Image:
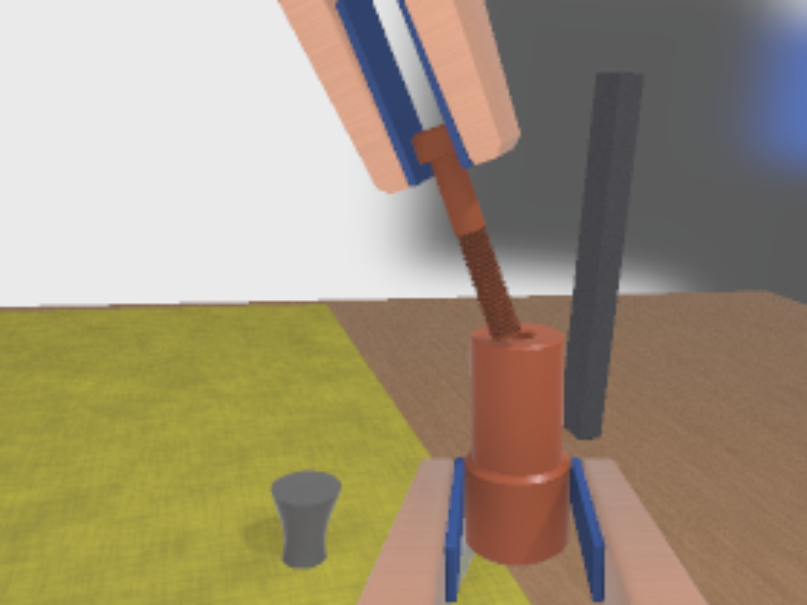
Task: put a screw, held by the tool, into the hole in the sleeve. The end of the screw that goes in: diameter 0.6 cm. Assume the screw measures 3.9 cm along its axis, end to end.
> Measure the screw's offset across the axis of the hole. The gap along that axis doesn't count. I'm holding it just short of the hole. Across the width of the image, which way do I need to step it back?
To the right.

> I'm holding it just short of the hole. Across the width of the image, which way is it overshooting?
To the left.

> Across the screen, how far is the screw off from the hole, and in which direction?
2.0 mm to the left

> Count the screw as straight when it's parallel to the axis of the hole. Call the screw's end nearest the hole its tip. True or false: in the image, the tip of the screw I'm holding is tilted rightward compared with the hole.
True

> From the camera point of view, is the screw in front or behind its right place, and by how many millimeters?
In front, 7.2 mm

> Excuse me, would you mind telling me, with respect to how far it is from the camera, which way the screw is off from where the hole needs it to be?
Too near the camera
